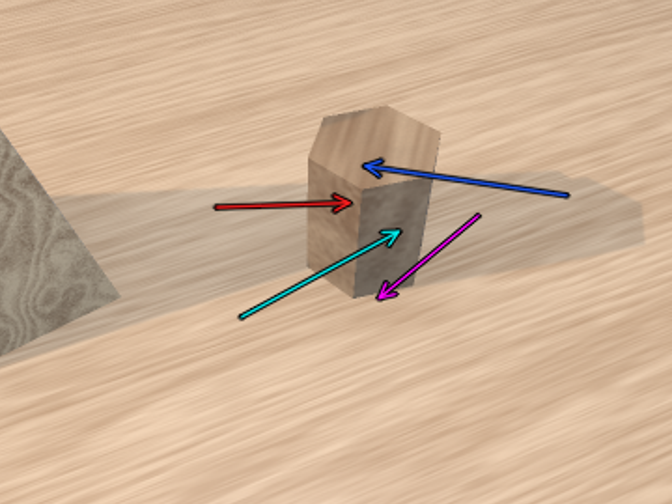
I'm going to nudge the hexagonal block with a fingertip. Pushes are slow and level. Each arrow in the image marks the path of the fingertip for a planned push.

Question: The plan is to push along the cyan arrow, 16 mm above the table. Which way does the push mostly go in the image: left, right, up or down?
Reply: right

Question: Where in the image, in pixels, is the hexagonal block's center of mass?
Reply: (369, 203)

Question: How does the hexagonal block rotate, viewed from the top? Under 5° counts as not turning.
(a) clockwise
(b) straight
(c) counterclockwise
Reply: c
